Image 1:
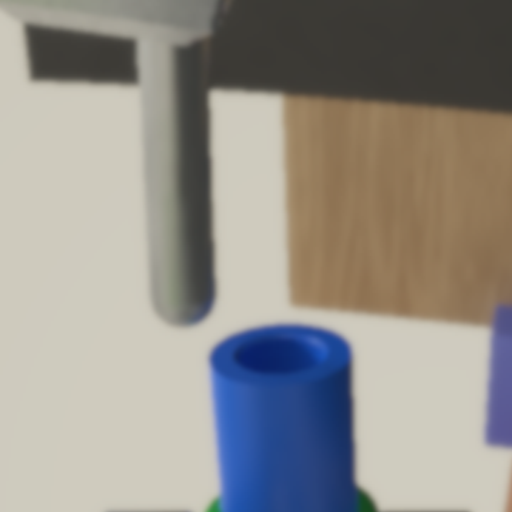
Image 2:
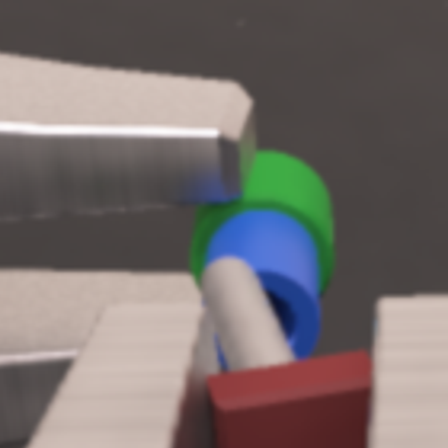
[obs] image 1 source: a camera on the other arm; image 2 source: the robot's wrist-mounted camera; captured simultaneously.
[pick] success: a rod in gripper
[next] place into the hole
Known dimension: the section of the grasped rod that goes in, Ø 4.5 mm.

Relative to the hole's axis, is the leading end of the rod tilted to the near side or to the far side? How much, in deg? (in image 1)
12° to the near side

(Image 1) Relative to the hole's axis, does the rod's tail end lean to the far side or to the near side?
far side

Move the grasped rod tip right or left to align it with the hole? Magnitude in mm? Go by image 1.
6.3 mm right

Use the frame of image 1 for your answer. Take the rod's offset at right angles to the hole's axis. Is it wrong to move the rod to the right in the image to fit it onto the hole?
No

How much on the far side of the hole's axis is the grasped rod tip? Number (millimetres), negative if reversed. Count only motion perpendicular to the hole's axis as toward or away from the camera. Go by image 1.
-1.3

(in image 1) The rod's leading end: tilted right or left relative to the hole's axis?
left

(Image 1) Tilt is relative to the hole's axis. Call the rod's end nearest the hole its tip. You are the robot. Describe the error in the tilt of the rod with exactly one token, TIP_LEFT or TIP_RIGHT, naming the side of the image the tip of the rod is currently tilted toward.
TIP_LEFT
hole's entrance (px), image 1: (280, 353)
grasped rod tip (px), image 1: (184, 327)
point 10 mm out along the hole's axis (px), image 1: (273, 214)
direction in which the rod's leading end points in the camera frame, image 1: [0.00, 0.94, 0.35]
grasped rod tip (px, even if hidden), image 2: (224, 275)
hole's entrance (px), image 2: (259, 324)
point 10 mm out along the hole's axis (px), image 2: (257, 383)
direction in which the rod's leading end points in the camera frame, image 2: [-0.31, -0.40, 0.86]
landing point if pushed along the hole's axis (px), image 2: (225, 259)
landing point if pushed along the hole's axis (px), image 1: (188, 368)

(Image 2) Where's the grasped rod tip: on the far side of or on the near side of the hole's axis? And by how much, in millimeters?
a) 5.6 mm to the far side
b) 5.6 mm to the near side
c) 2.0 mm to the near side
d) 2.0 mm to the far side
b
